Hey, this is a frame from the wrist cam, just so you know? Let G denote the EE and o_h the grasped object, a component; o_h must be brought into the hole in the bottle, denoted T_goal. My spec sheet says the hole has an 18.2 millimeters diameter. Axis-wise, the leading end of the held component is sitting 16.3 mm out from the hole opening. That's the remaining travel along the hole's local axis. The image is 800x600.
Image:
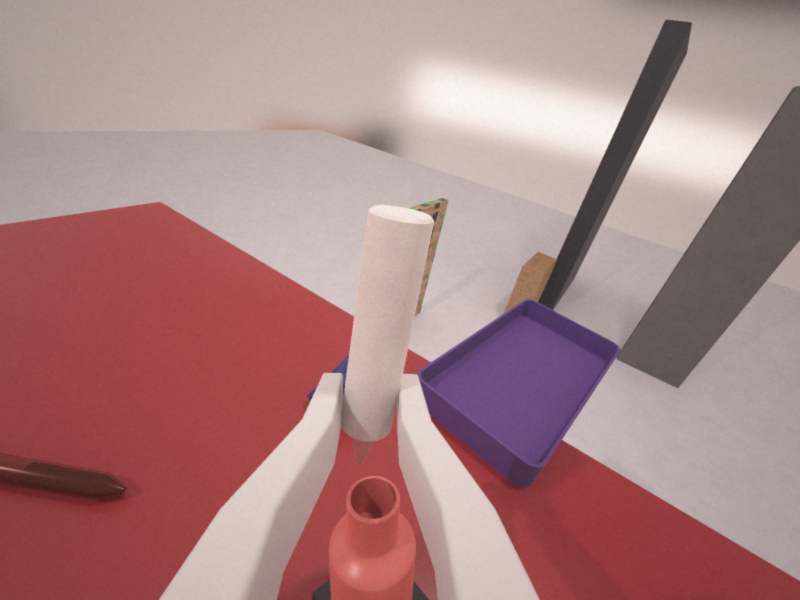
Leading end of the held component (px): (359, 463)
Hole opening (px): (373, 497)
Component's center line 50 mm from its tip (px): (378, 351)
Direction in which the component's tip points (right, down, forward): [-0.17, 0.91, 0.38]
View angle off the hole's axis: 38.5°
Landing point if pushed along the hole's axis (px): (359, 493)
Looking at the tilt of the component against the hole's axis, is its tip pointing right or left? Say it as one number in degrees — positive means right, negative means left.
-7.5
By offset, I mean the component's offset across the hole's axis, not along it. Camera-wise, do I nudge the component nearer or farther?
nearer
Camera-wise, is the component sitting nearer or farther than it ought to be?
farther
